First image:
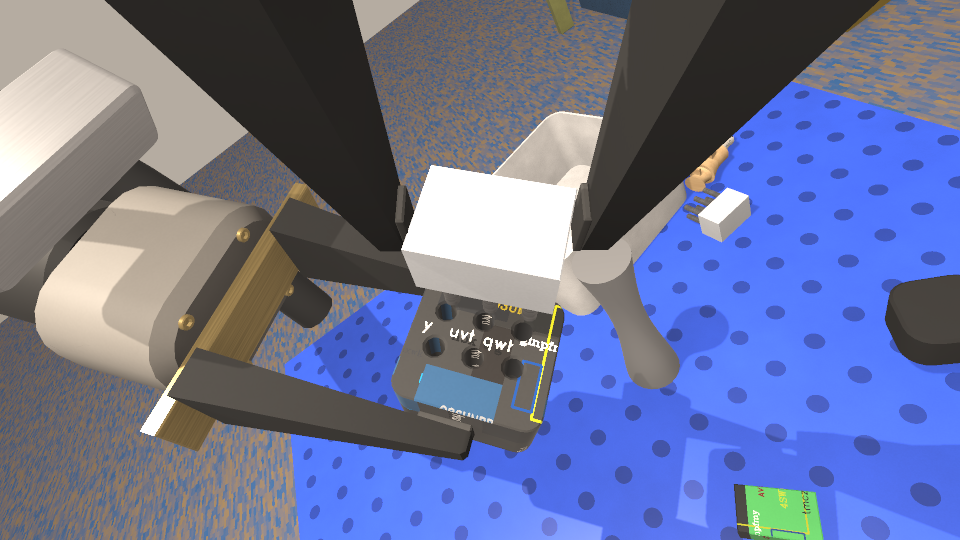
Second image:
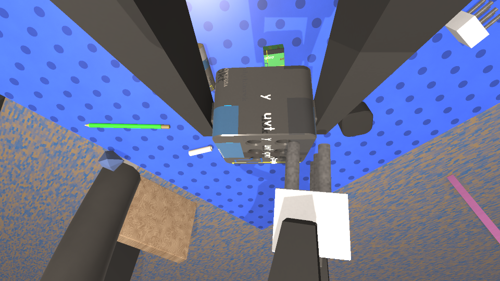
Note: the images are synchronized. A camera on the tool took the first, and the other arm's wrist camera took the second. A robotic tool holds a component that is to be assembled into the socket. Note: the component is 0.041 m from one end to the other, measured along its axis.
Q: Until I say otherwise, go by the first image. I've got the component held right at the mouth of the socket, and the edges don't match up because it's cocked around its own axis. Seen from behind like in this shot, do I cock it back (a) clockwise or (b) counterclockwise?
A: a
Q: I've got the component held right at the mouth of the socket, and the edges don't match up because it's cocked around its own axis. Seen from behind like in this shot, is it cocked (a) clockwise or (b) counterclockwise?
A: b
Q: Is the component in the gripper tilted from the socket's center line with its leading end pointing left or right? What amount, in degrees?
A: 3.2 degrees right
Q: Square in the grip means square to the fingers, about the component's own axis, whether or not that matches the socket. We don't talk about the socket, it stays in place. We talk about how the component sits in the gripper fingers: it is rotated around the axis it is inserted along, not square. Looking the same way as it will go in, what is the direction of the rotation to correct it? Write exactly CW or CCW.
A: CCW
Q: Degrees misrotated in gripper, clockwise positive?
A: +13.2°
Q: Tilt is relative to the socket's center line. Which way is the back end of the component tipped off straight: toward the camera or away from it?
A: The back end is tipped toward the camera.
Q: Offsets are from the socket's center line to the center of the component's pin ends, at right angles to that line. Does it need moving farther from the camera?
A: No.
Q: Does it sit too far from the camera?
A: Yes.
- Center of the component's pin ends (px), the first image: x=494, y=289
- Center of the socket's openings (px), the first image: x=479, y=338
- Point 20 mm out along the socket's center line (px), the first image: x=480, y=308
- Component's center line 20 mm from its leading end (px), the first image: x=493, y=259
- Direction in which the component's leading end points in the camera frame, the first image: [0.06, 0.44, 0.89]
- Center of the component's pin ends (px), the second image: x=305, y=154
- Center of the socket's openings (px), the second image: x=268, y=151
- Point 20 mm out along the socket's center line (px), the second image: x=269, y=195
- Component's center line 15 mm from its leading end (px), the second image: x=305, y=186
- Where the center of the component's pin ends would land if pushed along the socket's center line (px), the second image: x=305, y=151
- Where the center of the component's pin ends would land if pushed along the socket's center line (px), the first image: x=494, y=291
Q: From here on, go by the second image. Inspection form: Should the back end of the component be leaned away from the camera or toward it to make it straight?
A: The back end should be leaned 2.6° away from the camera.
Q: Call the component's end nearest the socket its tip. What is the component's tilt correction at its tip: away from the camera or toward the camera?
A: The tip needs 2.6° toward the camera.
